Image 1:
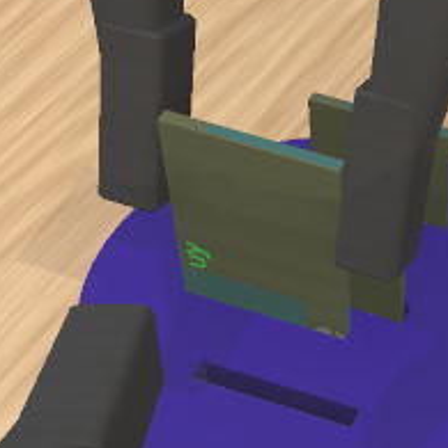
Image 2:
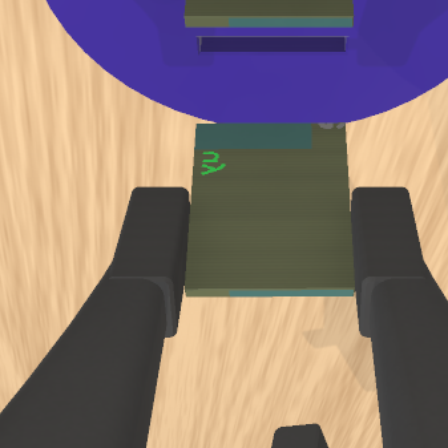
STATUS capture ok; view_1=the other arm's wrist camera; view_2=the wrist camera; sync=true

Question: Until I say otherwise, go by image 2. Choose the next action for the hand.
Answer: It's lined up and straight, so slide it straight in.
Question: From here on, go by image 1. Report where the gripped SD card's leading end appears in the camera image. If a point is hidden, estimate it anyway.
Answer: [267, 310]
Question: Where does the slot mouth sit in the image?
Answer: [276, 392]
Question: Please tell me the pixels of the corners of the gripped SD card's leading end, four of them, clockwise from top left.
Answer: [192, 281], [350, 329], [344, 340], [185, 291]
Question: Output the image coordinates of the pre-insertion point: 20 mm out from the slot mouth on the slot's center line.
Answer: [267, 306]
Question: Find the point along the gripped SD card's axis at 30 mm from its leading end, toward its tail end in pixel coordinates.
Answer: [252, 151]
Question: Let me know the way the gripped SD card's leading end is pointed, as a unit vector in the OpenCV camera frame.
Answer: [-0.05, 0.59, 0.80]
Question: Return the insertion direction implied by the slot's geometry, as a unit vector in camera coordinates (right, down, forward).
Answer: [-0.04, 0.60, 0.80]
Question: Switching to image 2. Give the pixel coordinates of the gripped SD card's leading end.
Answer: [270, 126]
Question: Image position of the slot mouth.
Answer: [272, 45]
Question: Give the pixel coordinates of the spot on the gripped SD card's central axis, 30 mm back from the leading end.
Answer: [270, 281]
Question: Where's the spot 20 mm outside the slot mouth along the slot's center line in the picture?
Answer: [271, 131]
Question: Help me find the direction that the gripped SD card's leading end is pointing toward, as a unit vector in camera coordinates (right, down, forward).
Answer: [-0.01, -0.82, 0.58]
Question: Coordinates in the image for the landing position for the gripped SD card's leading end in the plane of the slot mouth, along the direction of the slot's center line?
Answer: [272, 45]
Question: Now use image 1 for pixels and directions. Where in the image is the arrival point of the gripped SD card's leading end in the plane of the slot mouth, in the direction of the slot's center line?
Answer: [275, 392]
